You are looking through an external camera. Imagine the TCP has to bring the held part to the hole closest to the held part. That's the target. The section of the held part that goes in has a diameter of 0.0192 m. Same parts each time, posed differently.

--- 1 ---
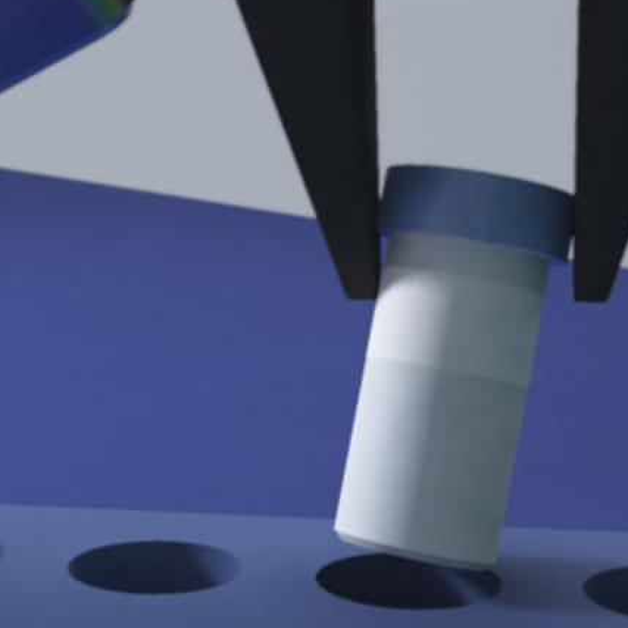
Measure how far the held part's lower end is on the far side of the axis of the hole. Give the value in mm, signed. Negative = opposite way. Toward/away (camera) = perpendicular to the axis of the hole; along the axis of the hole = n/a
2.2
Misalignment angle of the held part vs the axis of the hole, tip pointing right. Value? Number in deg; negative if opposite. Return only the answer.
-10
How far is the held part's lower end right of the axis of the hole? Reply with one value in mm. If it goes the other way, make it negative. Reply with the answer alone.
0.5
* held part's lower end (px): (412, 553)

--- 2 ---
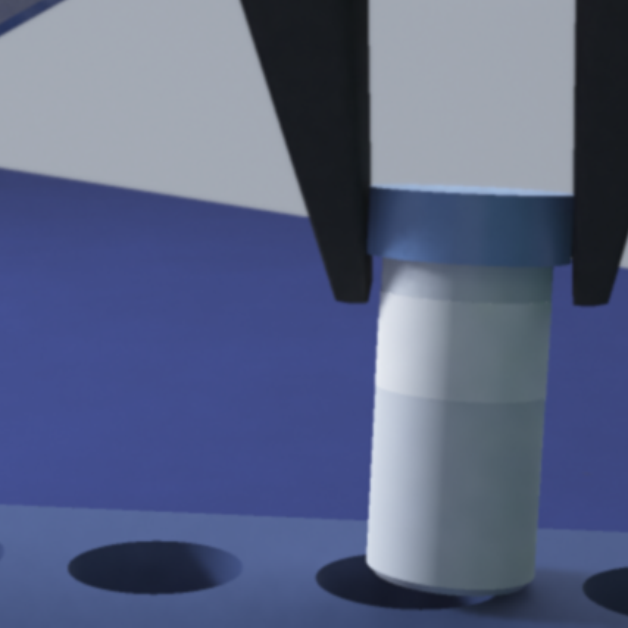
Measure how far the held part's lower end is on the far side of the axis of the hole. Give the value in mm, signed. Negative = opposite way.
-1.9
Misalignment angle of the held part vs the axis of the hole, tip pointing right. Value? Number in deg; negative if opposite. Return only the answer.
-3
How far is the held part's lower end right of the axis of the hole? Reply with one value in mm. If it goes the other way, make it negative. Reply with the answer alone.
4.7
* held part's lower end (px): (448, 575)

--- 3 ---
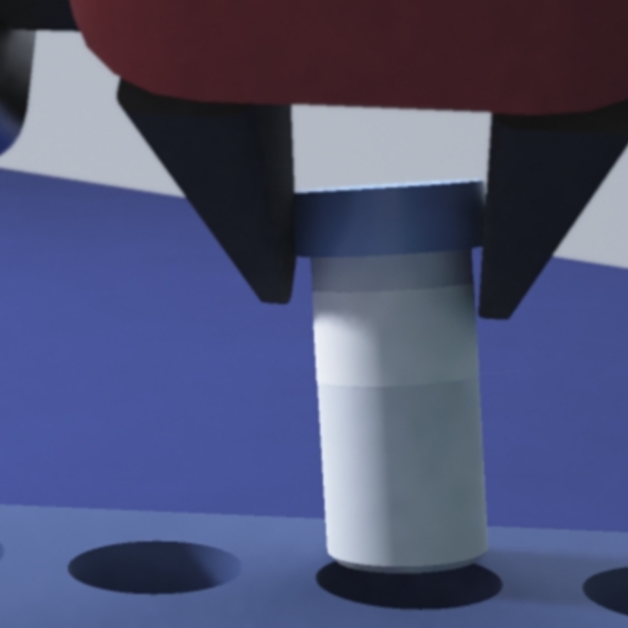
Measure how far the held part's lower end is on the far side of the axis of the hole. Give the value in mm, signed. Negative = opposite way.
5.2
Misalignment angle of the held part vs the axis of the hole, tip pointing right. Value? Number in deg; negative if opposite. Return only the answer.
3
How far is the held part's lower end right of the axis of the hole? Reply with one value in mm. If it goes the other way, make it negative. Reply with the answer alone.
-0.1
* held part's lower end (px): (407, 556)

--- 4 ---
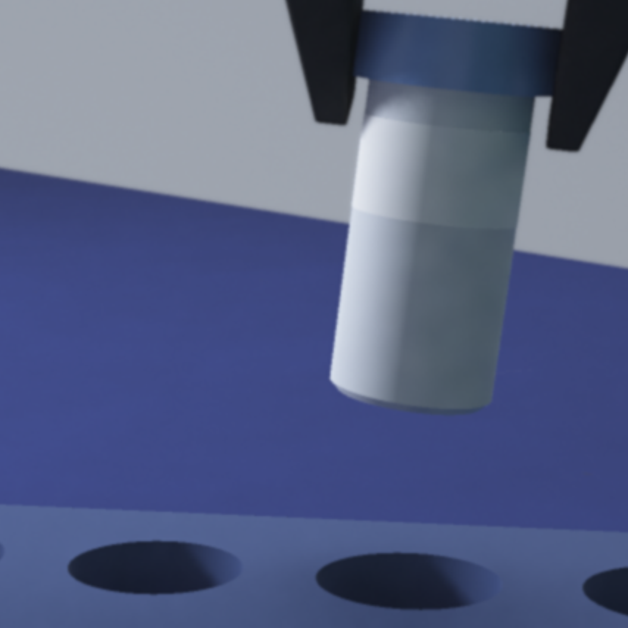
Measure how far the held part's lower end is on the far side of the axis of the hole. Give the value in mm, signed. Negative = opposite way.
5.5
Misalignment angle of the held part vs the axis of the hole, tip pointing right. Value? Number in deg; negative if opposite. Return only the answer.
-8
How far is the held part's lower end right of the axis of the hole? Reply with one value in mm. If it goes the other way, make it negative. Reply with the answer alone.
0.2
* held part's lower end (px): (409, 395)

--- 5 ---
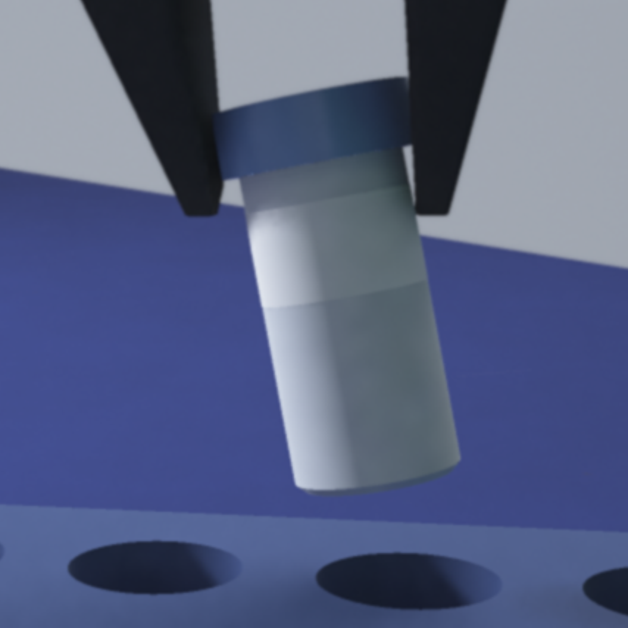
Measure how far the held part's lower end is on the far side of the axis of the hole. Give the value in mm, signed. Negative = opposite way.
-3.7
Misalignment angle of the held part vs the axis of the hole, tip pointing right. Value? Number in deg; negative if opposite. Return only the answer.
10
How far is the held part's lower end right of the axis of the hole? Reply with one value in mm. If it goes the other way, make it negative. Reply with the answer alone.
-3.3
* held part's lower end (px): (378, 478)

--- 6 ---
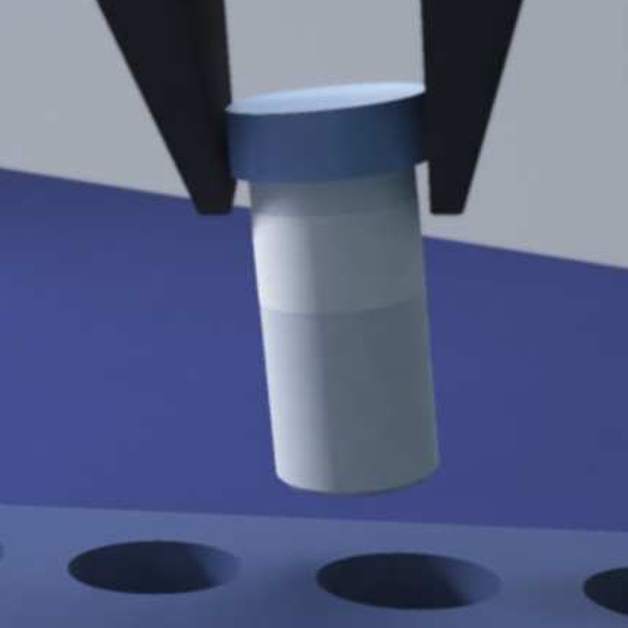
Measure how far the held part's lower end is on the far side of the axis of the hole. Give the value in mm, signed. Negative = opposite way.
1.4
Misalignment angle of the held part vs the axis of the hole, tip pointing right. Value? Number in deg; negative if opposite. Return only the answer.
4
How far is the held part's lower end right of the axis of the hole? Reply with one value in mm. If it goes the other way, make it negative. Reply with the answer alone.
-5.9
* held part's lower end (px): (357, 473)

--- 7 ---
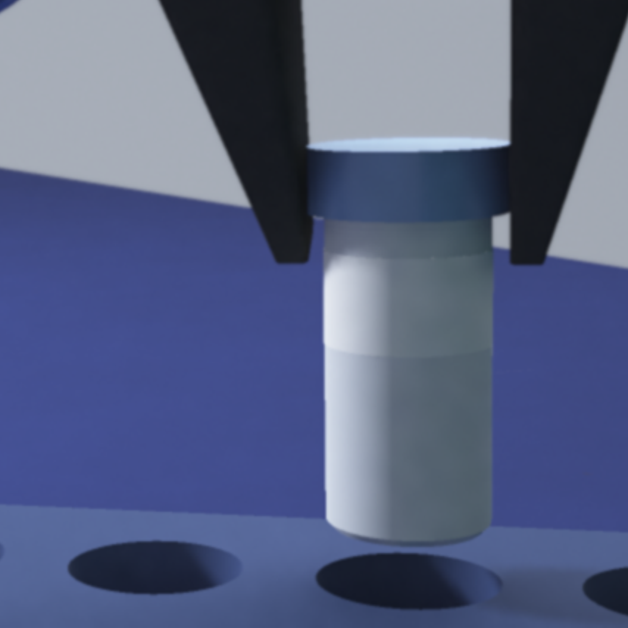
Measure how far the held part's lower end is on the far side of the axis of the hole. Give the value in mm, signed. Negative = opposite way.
0.0
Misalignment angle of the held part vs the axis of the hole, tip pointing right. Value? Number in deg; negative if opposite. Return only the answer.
0
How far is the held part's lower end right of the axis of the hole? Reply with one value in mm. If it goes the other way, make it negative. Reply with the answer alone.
0.0
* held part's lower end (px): (407, 526)

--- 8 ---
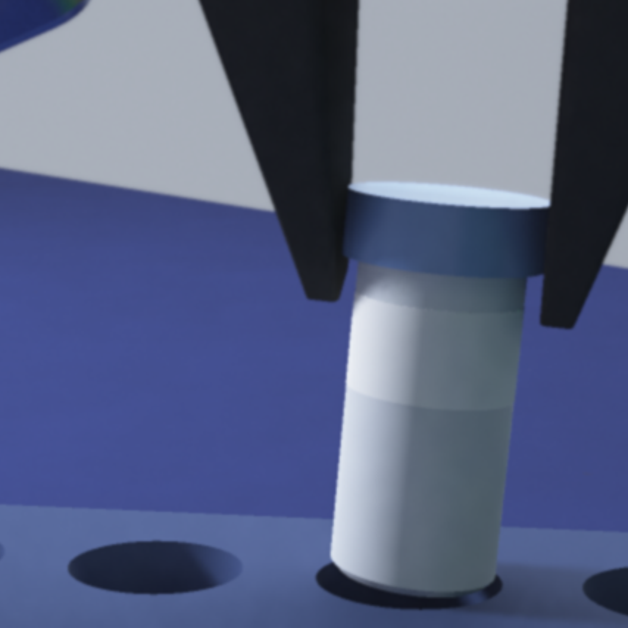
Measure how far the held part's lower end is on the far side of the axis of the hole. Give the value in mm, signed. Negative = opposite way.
0.0
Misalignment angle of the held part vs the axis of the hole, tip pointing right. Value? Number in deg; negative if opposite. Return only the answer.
-5
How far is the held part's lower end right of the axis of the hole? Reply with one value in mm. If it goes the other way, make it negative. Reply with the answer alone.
0.4
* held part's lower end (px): (411, 572)
